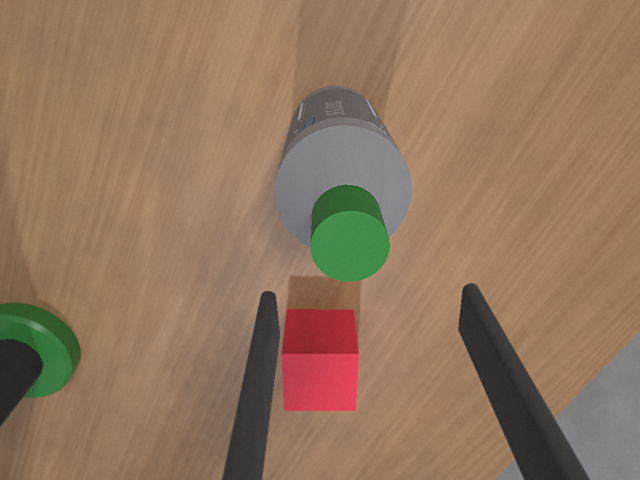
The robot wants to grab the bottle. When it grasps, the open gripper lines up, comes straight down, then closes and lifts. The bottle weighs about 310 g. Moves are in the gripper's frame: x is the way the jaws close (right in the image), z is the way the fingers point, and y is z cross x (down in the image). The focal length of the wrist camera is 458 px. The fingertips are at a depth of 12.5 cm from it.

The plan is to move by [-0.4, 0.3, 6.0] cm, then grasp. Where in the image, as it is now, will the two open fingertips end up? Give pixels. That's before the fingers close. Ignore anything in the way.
[280, 232] and [405, 227]

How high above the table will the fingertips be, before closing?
15.7 cm

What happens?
It's held firmly, and lifts cleanly.
